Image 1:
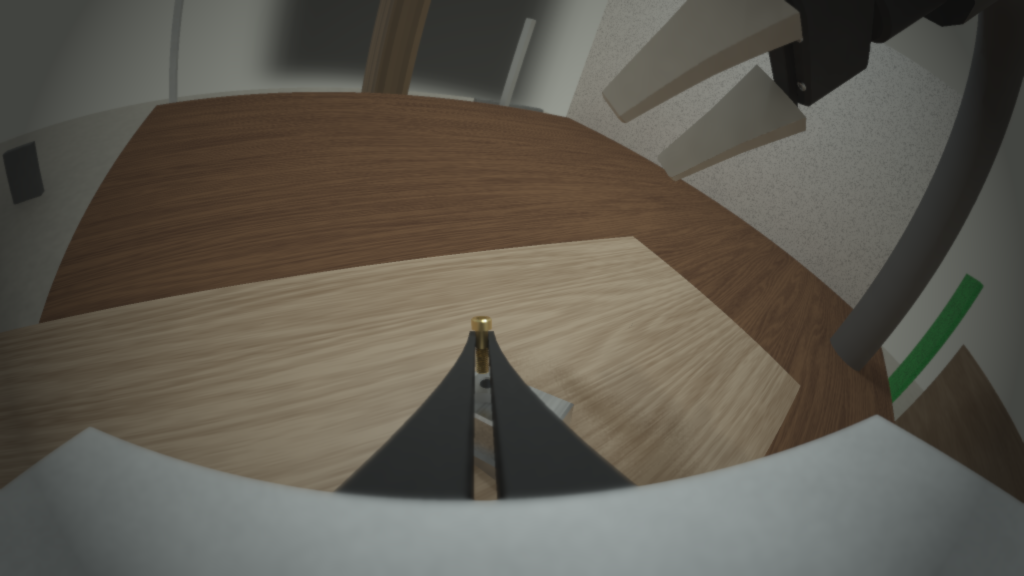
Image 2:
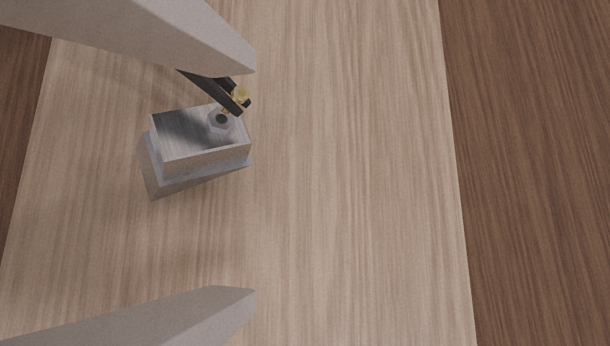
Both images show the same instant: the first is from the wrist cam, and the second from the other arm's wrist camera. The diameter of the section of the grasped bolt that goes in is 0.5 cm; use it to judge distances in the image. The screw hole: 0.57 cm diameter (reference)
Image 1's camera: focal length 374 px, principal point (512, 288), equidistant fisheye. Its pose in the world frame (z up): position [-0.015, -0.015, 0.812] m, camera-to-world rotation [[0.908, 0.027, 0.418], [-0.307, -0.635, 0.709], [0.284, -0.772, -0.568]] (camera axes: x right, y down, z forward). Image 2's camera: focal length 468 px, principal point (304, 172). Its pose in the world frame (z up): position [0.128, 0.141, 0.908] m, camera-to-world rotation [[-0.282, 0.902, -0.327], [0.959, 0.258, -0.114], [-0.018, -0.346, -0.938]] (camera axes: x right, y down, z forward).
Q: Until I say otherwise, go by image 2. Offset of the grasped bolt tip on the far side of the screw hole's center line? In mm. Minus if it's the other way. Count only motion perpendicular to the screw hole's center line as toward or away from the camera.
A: 1.4
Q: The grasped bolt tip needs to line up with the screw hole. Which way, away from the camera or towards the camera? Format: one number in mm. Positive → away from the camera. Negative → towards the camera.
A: -1.4
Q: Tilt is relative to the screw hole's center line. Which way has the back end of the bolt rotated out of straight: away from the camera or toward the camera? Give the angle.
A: Toward the camera, 7.3°
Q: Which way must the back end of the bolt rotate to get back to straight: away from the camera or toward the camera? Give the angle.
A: Away from the camera, 7.3°
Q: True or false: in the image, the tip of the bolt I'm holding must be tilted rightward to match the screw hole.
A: True
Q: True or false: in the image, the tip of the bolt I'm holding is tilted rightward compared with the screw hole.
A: False
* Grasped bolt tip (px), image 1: (482, 371)
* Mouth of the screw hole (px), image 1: (486, 382)
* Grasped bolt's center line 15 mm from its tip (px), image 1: (481, 335)
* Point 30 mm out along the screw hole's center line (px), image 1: (486, 318)
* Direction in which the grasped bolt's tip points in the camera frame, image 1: [0.00, 0.99, 0.17]
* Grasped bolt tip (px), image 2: (225, 110)
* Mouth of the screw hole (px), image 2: (221, 118)
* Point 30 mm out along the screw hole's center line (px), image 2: (228, 81)
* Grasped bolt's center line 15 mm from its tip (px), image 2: (236, 98)
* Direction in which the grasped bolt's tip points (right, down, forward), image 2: [-0.50, 0.25, 0.83]
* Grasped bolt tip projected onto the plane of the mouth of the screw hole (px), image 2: (223, 116)
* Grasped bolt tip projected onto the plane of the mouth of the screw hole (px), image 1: (482, 382)
